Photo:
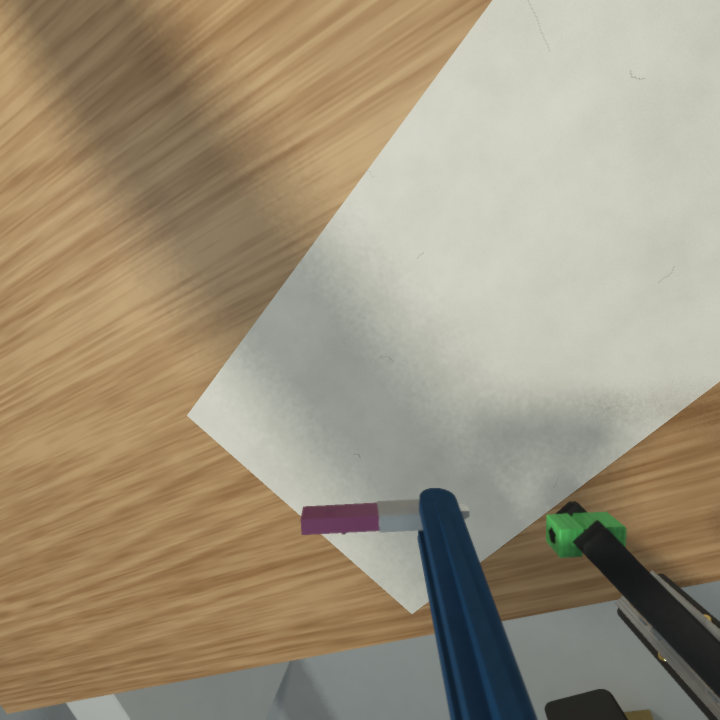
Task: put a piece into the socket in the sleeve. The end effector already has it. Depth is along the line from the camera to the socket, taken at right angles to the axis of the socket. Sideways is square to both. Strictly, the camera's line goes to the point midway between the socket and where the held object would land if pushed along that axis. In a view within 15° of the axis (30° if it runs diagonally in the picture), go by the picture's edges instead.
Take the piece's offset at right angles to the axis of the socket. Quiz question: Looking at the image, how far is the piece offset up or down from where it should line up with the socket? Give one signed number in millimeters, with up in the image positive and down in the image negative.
+9.1 mm
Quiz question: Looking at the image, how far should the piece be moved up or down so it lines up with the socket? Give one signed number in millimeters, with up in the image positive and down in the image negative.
-9.1 mm
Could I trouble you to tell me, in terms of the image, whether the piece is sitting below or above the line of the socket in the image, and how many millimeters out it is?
Above, 9.1 mm
